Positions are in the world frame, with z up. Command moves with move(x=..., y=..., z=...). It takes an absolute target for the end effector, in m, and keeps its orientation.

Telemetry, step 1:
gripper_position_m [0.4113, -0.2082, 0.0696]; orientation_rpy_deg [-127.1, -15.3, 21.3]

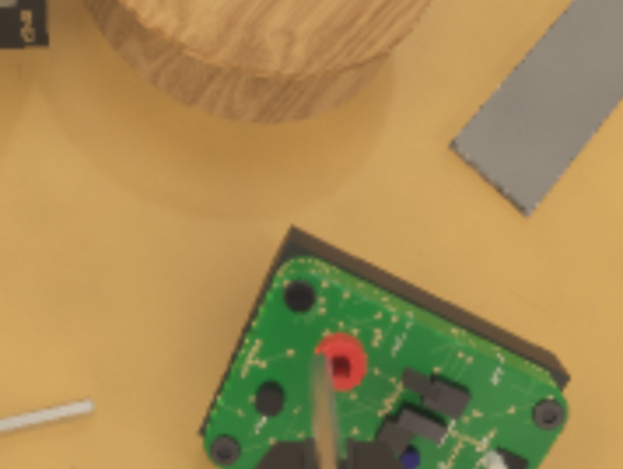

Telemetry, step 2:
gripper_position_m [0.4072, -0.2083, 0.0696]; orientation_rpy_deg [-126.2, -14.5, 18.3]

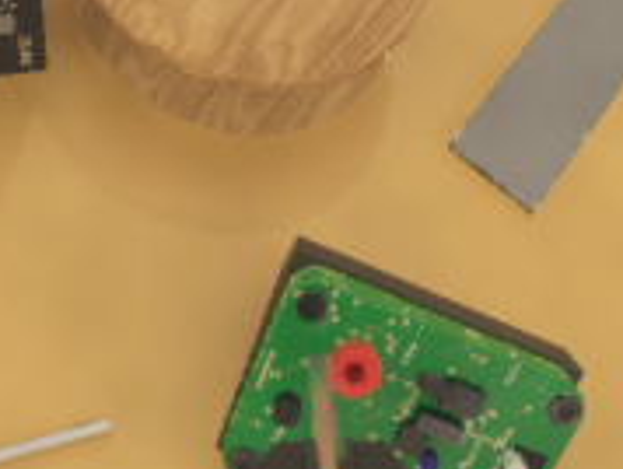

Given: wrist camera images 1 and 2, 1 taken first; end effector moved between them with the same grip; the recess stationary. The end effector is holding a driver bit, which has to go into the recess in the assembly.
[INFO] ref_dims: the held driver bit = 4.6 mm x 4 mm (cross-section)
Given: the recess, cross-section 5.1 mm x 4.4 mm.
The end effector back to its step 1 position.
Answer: move(x=0.4113, y=-0.2082, z=0.0696)
